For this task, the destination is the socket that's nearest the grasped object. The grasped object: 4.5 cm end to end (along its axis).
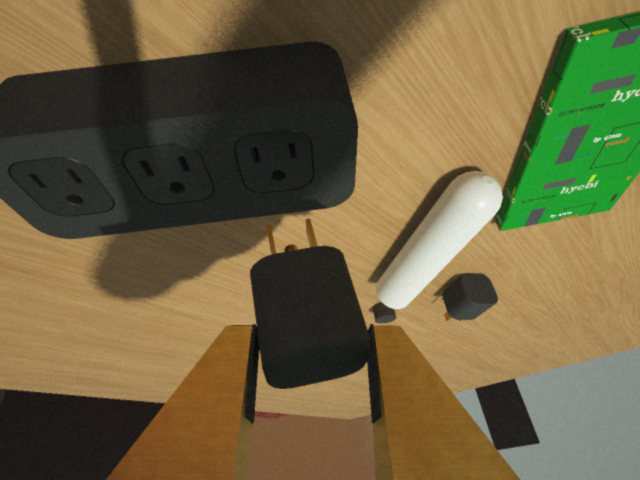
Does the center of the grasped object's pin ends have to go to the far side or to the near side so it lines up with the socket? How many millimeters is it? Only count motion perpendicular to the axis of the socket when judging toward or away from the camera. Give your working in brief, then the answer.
Tip at (289, 237), socket at (276, 164)
Gap along the axis ≈ 26.4 mm
Pushed straight in, it lands at (284, 179)
Its miss has a component of 16.0 px to the far side
Scale that way ≈ 1.95 px/mm
Offset = 16.0 / 1.95 = 8.2 mm
Final answer: 8.2 mm to the near side
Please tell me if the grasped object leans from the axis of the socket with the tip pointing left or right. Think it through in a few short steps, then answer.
Tip at (289, 237)
30 mm back along its center line: (307, 317)
If it were straight, that would be at (297, 321)
The difference has a component of 10.2 px right
At about 3.44 px/mm, that's 10.2 / 3.44 = 3.0 mm
Its tail end leans asin(3.0 / 30) = 6° that way, so its tip points left
Final answer: Left
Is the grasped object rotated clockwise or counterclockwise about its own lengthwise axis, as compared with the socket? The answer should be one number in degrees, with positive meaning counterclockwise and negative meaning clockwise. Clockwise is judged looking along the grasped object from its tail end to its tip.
-3
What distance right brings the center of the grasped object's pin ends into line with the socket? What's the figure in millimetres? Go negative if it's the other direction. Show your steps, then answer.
Tip at (289, 237), socket at (276, 164)
Gap along the axis ≈ 26.4 mm
Pushed straight in, it lands at (284, 179)
Its miss has a component of 6.9 px right
Scale that way ≈ 2.74 px/mm
Offset = 6.9 / 2.74 = 2.5 mm
Final answer: -2.5
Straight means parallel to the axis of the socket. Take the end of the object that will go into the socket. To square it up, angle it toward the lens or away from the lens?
Toward the lens
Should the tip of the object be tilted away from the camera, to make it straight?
No
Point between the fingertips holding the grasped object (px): (312, 330)
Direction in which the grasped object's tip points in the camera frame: [-0.21, -0.77, 0.60]
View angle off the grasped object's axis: 52°
